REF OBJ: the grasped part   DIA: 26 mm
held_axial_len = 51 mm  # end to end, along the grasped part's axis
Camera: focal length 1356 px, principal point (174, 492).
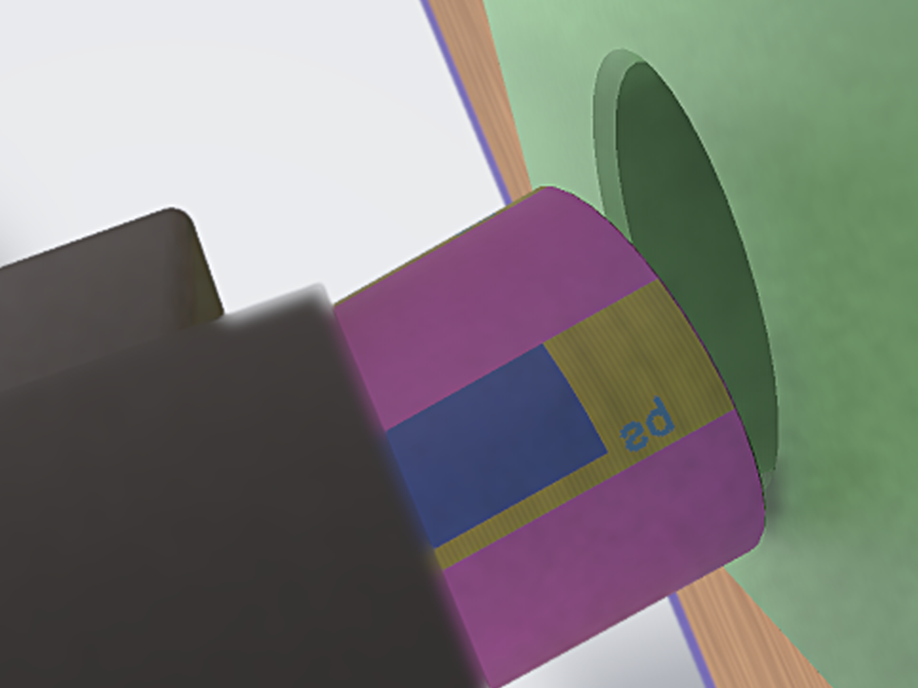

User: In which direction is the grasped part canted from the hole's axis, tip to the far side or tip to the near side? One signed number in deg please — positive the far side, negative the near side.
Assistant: 5

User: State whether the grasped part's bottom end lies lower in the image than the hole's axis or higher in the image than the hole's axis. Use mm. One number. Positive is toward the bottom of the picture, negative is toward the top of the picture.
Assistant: 5

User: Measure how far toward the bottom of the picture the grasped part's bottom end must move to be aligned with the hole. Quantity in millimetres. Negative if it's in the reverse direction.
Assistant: -5

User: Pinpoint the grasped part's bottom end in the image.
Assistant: (639, 368)

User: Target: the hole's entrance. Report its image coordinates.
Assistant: (675, 277)

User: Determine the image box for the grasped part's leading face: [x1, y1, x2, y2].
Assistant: [528, 183, 770, 549]

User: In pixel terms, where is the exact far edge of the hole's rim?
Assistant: (630, 297)

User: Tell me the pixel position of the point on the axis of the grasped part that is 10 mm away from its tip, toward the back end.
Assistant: (498, 446)

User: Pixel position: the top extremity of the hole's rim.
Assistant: (610, 75)

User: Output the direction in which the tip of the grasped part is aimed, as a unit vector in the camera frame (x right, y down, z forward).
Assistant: [0.87, -0.49, -0.04]

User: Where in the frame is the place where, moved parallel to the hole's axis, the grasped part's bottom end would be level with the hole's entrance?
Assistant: (700, 348)
